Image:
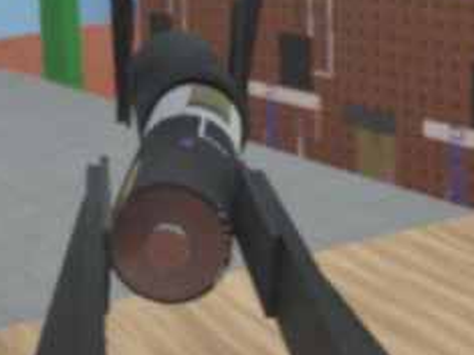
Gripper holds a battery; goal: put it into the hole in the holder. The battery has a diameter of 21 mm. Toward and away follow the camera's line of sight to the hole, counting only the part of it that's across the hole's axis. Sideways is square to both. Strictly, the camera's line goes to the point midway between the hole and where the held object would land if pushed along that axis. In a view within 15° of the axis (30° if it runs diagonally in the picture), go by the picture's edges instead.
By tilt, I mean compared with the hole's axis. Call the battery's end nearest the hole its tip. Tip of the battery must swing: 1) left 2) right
1
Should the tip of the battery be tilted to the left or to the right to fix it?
The tip should be tilted to the left.
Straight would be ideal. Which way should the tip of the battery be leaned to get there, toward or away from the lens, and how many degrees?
Toward the lens, 4°
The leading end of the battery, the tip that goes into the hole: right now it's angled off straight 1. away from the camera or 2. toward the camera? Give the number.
1
